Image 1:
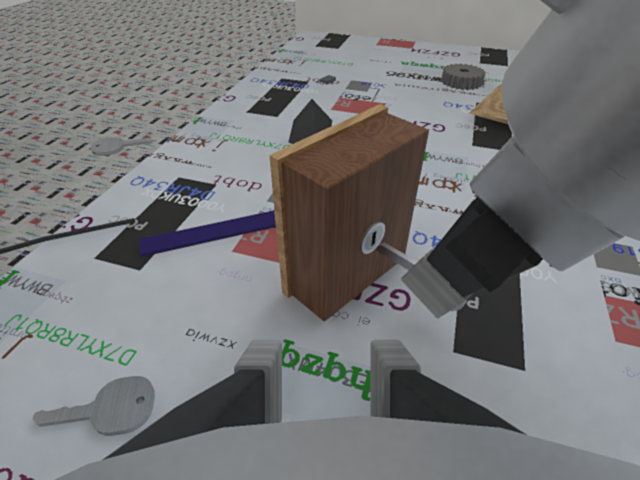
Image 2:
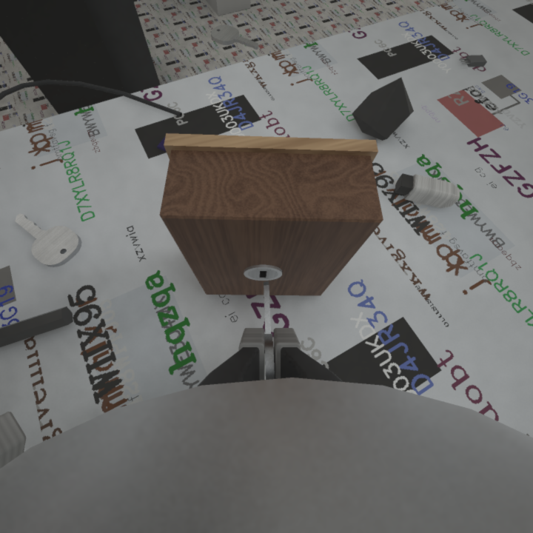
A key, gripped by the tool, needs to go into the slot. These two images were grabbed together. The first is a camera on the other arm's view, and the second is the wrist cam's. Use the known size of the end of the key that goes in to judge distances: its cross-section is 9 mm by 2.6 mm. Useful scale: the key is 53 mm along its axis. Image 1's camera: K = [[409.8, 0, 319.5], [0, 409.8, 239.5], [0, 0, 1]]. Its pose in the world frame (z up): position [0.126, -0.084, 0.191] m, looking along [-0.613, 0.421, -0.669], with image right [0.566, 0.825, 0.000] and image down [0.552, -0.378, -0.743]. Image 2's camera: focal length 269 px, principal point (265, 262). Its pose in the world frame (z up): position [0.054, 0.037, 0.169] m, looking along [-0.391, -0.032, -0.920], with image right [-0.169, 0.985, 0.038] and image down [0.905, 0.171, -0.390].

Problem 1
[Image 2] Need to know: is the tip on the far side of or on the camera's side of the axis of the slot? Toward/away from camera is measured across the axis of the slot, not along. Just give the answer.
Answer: Far side
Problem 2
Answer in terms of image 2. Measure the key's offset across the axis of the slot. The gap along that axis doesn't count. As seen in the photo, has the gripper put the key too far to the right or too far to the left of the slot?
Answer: It has put it too far to the right.
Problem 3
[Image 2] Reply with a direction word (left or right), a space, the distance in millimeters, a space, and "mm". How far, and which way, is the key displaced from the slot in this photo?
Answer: right 1.6 mm
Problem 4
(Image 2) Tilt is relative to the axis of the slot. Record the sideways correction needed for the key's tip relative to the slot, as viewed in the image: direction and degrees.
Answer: Right, 2°
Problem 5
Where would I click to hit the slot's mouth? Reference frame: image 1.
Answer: (373, 238)
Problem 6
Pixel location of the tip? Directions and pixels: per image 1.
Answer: (377, 247)
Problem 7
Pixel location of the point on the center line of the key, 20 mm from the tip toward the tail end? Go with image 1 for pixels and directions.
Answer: (408, 265)
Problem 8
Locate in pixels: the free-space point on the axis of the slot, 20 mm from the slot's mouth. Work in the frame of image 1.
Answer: (403, 257)
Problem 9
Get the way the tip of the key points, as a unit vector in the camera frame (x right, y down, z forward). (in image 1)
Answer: [-0.72, -0.46, 0.51]
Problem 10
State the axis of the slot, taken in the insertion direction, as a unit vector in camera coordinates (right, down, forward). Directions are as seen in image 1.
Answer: [-0.70, -0.48, 0.53]
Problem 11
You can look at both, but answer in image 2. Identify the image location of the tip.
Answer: (266, 282)
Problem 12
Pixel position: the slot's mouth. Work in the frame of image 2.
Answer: (263, 274)
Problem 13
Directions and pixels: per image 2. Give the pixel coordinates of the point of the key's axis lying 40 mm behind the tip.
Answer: (269, 365)
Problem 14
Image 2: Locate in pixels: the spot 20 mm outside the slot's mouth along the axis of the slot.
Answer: (262, 314)
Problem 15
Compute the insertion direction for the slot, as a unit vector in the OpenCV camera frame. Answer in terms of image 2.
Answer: [0.00, -0.92, 0.39]
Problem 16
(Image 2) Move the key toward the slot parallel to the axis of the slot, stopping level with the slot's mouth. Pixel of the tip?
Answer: (266, 278)
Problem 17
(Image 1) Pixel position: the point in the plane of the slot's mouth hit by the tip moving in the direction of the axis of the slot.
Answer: (374, 245)
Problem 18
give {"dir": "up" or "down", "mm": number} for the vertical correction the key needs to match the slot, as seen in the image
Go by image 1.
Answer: {"dir": "up", "mm": 2.8}
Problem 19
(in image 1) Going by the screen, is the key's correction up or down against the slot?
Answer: The correction is up on the screen.
